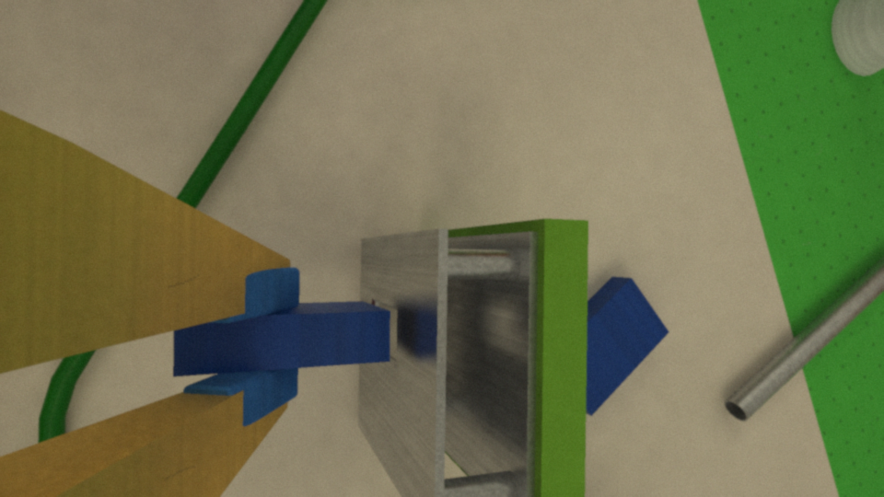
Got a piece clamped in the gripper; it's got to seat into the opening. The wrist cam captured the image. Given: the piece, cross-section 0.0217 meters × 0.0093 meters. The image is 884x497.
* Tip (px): [375, 328]
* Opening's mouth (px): [382, 330]
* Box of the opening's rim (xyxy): [371, 301, 396, 364]
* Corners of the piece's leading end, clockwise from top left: [362, 301], [390, 310], [389, 361], [362, 343]
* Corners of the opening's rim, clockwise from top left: [372, 301], [396, 311], [395, 364], [371, 345]
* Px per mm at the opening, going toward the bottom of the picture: 4.7
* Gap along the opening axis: 3 mm
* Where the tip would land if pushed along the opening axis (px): [389, 328]
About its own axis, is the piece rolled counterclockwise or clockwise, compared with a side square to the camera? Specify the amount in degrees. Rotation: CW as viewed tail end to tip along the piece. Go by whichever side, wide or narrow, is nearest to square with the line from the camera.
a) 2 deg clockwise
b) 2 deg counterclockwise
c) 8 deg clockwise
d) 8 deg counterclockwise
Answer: c
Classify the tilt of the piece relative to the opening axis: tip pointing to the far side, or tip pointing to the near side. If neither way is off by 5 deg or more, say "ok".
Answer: ok
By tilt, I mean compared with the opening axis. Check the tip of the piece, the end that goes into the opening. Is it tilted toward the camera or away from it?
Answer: Away from it
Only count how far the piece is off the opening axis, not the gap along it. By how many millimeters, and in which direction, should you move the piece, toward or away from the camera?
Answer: 6 mm away from the camera
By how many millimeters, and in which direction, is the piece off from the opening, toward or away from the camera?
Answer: 6 mm toward the camera
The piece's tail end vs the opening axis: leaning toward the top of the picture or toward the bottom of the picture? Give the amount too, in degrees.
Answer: Down, 1 deg
